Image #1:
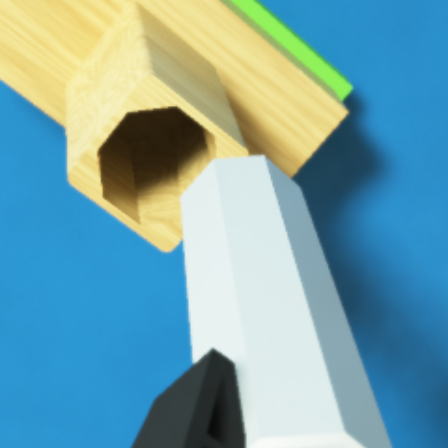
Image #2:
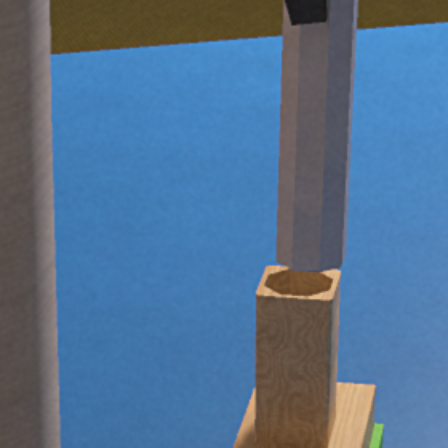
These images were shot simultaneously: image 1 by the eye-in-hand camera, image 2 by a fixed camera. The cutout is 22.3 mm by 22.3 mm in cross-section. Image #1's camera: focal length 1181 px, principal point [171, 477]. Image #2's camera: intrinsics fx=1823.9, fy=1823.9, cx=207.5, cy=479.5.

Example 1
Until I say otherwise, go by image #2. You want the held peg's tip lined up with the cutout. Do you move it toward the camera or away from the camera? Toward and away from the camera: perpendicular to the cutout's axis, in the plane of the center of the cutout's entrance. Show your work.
Image #2: tip at [310, 261], cutout at [298, 282]
Image #1: tip at [240, 214], cutout at [158, 167]
Let g be the gap along the axis, d the offset away from image #2's camera, and s the offset to the right in image #2
s ≈ 3.8 mm
In image #2 it looks 6.7 mm out along the axis: 0.92 g + 0.4 d = 6.7
In image #1 it looks 11.1 mm out along the axis: 0.35 g - 0.63 d - 0.69 s = 11.1
Solving: g = 13.5 mm, d = -14.3 mm
Answer: away
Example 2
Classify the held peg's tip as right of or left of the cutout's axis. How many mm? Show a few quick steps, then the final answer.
Tip at [310, 261], cutout at [298, 282]
Gap along the axis ≈ 13.4 mm
Pushed straight in, it lands at [309, 299]
Its miss has a component of 11.4 px right
Scale that way ≈ 3.03 px/mm
Offset = 11.4 / 3.03 = 3.8 mm
Answer: right, 3.8 mm
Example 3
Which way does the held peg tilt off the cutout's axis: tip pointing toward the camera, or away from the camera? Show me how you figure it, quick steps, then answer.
If it were straight, the held peg would be seen about 67° from end-on
It's seen about 72° from end-on
Its rear end leans 72 - 67 = 5° away from the camera, so its tip points toward the camera
Answer: toward
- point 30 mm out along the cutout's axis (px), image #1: [171, 231]
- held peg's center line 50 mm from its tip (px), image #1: [264, 330]
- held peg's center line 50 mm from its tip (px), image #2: [316, 108]
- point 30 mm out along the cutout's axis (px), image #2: [300, 197]
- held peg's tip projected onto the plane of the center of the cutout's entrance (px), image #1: [231, 187]
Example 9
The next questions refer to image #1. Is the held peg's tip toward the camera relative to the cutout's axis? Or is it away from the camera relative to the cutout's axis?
away
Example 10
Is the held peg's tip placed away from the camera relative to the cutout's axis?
yes
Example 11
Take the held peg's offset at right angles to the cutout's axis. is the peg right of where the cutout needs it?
yes
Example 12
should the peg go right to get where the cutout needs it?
no
